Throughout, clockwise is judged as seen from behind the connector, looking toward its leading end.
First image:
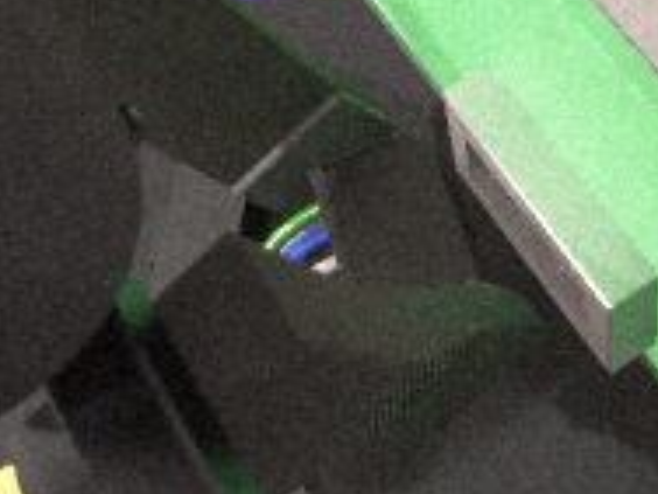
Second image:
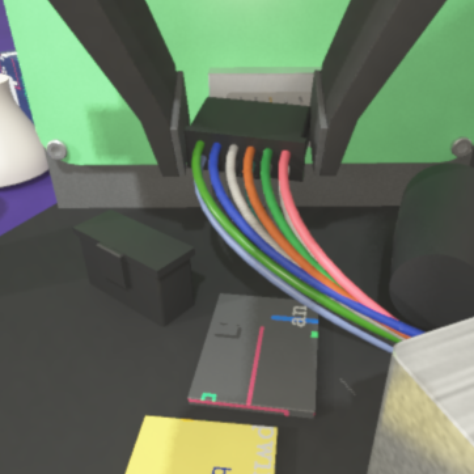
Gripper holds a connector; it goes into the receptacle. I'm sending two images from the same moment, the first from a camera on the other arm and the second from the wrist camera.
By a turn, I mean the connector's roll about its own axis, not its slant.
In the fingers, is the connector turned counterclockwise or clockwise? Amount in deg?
counterclockwise, 1.7°
